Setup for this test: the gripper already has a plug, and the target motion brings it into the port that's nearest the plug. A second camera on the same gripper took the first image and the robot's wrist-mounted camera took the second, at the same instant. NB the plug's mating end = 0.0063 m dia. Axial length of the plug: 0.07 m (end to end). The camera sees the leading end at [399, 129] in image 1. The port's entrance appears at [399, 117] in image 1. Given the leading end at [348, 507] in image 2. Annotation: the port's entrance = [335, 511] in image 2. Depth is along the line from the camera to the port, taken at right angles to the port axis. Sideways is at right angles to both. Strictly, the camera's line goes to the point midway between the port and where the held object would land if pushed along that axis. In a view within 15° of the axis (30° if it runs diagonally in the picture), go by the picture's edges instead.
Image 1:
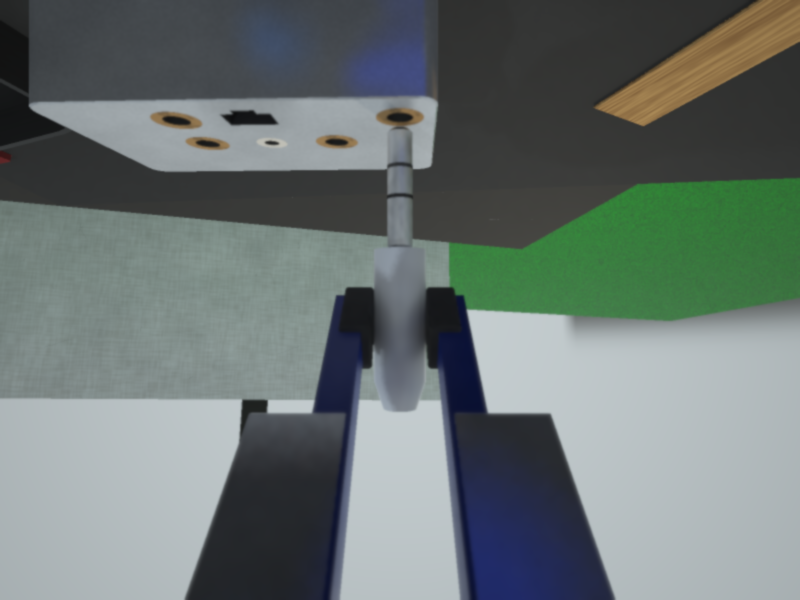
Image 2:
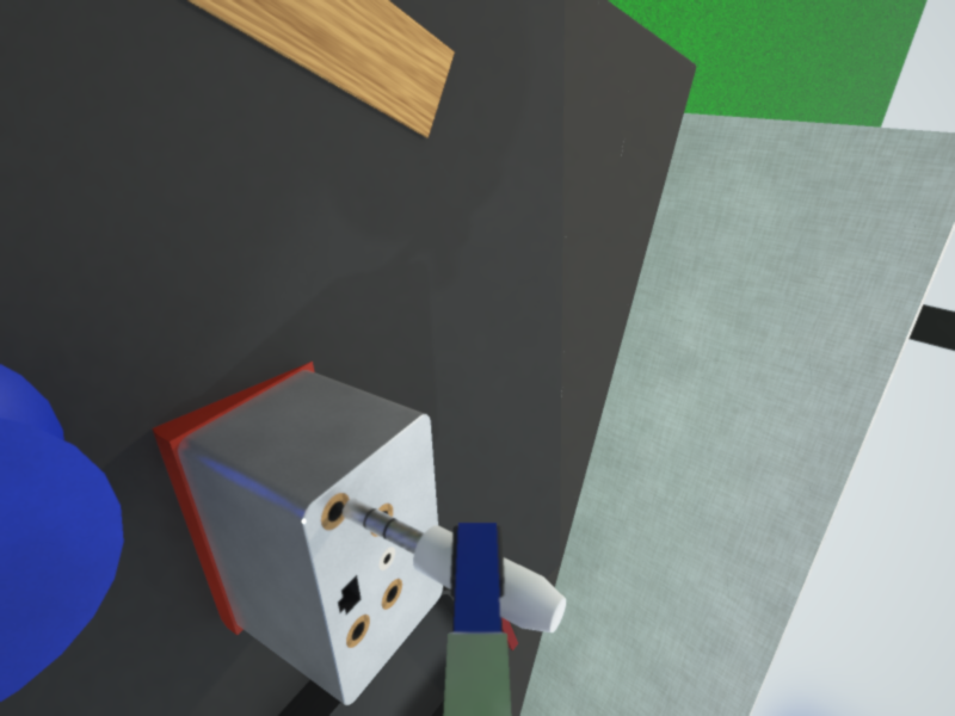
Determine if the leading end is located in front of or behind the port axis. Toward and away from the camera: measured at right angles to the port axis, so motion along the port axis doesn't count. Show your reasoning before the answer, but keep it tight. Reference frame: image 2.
Image 2: leading end at [348, 507], port at [335, 511]
Image 1: leading end at [399, 129], port at [399, 117]
Let g be the gap along the axis, d the offset away from image 2's camera, and s the offset downward in image 2
s ≈ -2.7 mm
In image 2 it looks 2.6 mm out along the axis: 0.81 g + 0.59 d + 0.01 s = 2.6
In image 1 it looks 0.0 mm across the axis (right is positive): -0.8 d - 0.6 s = 0.0
Solving: g = 1.8 mm, d = 2.0 mm
Answer: Behind
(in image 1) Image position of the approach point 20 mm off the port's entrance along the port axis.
[399, 199]
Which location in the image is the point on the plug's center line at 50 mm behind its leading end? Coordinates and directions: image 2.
[489, 579]
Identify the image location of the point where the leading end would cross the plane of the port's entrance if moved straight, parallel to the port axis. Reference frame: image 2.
[343, 504]
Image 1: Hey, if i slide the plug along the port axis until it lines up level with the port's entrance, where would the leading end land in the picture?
[399, 122]
